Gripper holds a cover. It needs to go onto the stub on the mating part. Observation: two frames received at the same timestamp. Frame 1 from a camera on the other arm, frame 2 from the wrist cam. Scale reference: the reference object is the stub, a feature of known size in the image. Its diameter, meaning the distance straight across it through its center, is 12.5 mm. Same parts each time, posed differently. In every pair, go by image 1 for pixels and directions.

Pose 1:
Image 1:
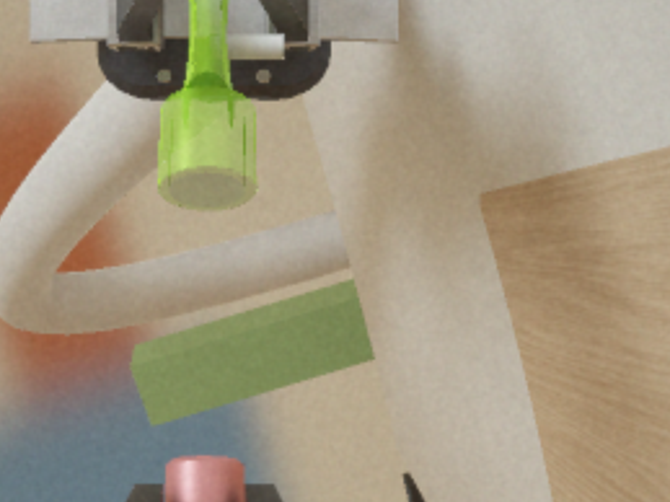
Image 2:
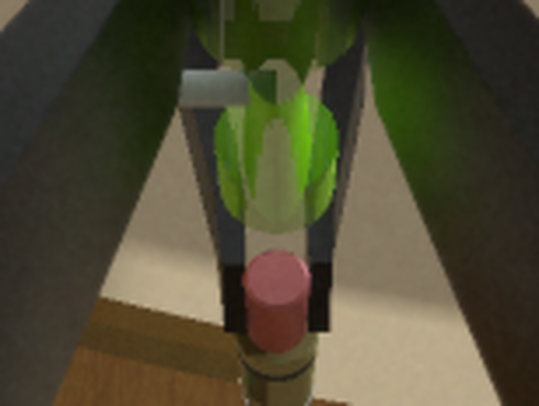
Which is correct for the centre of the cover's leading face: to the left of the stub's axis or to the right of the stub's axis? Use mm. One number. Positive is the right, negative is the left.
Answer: 0.0
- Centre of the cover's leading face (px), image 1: (207, 190)
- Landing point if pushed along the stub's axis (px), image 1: (205, 461)
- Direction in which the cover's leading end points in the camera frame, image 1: [-0.01, 0.97, -0.26]
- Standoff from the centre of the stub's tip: 47.1 mm

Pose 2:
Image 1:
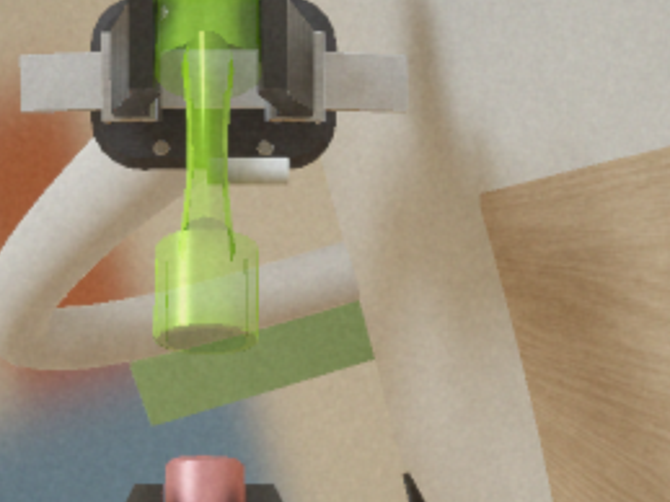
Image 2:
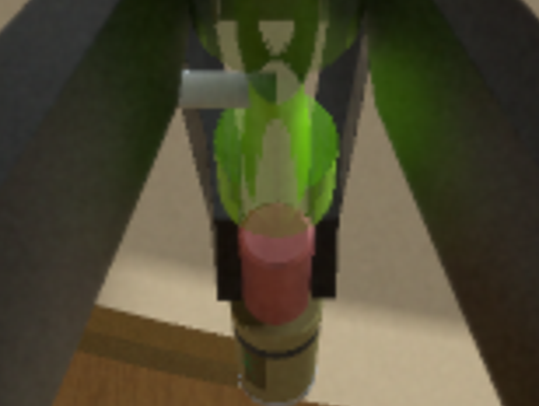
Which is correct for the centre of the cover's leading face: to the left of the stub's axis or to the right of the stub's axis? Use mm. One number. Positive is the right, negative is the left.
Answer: 0.0
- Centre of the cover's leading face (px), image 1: (206, 341)
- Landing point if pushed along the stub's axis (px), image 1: (205, 460)
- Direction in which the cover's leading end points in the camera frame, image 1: [-0.01, 0.97, -0.26]
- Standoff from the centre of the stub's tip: 19.7 mm

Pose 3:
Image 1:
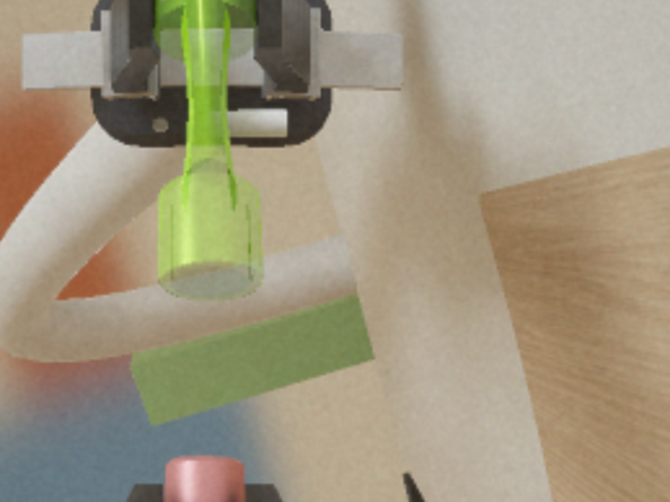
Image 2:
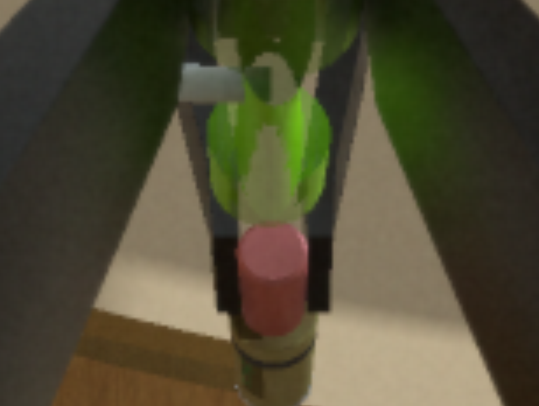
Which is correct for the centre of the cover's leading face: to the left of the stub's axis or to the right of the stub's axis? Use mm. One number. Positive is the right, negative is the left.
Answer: +0.7
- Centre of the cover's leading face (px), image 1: (211, 283)
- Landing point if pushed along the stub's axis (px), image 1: (209, 459)
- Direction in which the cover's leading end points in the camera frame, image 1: [0.01, 0.95, -0.30]
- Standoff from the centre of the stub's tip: 29.2 mm

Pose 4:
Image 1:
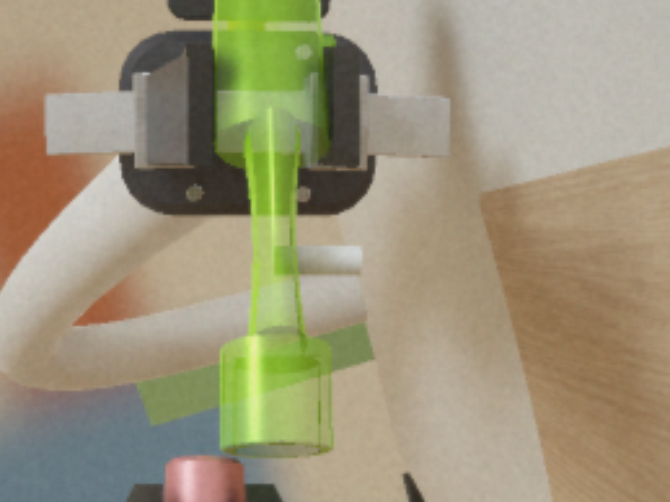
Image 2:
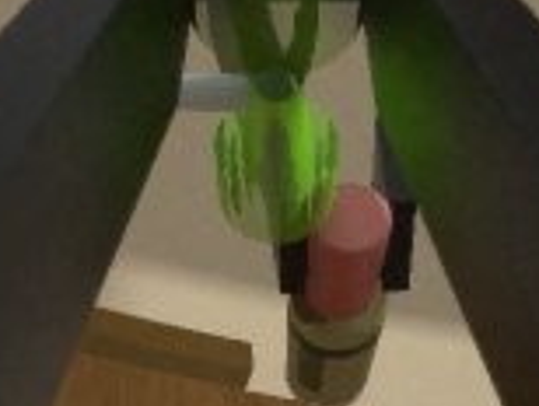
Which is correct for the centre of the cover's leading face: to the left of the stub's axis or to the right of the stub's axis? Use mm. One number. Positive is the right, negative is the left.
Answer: +11.2
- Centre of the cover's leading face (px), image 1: (277, 451)
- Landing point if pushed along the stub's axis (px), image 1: (277, 457)
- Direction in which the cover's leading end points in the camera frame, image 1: [-0.01, 0.97, -0.24]
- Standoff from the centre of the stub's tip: 1.0 mm
